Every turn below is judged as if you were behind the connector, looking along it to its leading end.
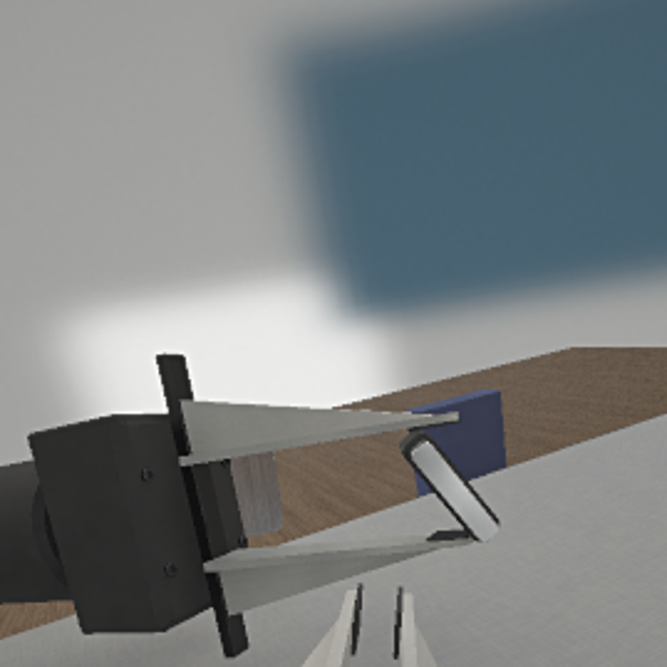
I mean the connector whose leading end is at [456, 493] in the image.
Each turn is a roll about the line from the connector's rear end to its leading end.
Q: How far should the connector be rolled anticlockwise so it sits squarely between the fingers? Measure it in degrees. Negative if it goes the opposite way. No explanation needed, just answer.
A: 31.0
